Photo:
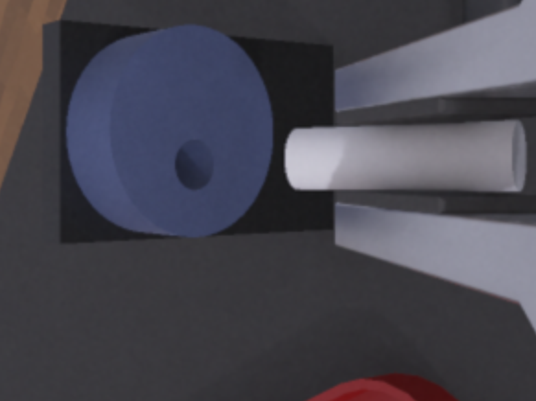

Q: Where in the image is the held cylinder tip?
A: [297, 158]

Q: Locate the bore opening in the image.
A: [194, 164]

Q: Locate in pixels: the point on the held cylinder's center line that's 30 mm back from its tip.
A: [487, 156]

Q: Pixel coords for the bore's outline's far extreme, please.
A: [214, 164]

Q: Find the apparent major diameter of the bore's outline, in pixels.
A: 51 px

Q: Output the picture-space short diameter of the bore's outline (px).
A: 39 px

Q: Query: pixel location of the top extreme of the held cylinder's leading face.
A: [297, 128]

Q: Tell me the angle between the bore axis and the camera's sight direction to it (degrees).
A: 42°

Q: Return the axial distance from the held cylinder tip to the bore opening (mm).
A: 41.3 mm

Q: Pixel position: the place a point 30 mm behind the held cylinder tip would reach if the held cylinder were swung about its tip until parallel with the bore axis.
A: [458, 157]

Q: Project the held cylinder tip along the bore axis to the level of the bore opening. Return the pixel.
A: [150, 160]

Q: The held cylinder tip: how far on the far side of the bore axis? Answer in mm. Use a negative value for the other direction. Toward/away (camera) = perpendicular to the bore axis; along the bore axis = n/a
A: -12.9

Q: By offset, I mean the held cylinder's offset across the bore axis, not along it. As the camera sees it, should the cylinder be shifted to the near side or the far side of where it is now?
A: the far side

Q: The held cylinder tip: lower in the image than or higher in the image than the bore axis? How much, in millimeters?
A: Higher, 1.1 mm

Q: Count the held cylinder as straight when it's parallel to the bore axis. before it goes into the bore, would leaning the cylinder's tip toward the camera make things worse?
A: yes

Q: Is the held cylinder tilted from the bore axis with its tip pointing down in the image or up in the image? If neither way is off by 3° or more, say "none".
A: none

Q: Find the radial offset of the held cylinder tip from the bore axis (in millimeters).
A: 13.0 mm
